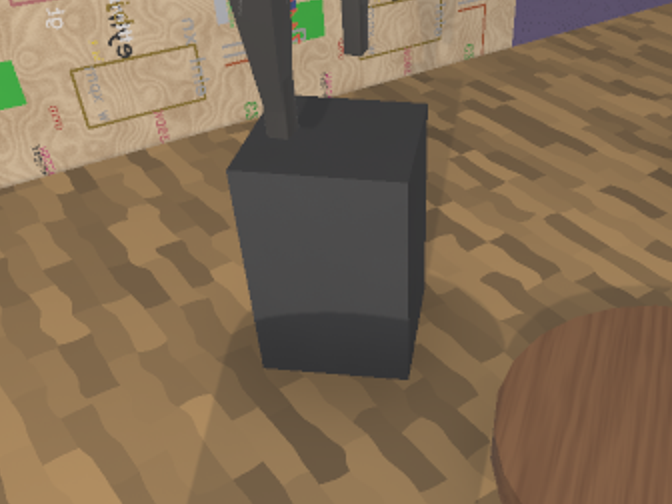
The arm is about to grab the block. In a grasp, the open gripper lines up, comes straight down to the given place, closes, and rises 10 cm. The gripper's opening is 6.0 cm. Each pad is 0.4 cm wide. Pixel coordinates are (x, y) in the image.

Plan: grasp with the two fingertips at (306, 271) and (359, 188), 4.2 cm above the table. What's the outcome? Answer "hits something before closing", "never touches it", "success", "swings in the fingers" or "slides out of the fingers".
hits something before closing
